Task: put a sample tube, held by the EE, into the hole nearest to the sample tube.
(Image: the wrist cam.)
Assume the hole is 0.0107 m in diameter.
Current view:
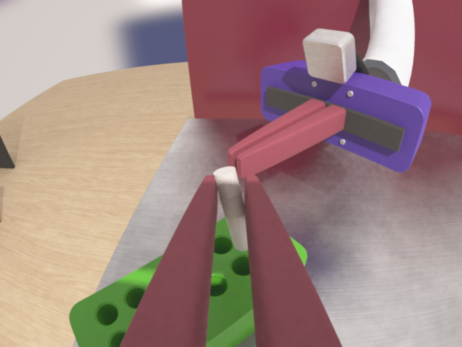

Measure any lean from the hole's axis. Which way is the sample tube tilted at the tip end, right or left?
Right
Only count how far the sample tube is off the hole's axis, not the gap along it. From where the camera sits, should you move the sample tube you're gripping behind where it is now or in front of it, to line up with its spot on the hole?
In front
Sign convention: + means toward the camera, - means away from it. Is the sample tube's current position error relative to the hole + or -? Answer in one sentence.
The error is -.
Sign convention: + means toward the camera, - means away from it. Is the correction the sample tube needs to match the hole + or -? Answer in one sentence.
The correction is +.
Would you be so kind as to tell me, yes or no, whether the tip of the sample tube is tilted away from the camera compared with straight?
No
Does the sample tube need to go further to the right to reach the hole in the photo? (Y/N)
N
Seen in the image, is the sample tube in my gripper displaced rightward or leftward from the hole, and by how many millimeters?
Rightward, 1 mm
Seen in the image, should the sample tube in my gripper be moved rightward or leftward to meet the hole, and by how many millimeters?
Leftward, 1 mm
